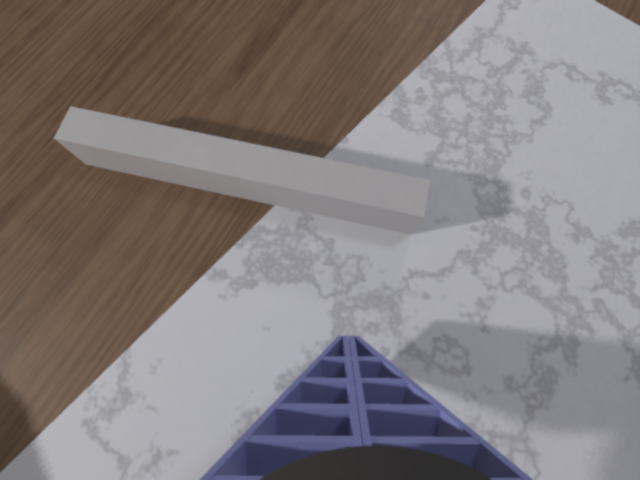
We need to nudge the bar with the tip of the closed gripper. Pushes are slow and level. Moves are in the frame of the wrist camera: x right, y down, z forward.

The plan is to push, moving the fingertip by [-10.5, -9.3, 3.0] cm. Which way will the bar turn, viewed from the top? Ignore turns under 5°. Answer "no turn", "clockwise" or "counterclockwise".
clockwise

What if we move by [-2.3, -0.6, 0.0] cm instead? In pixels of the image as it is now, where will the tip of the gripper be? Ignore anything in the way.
[284, 341]
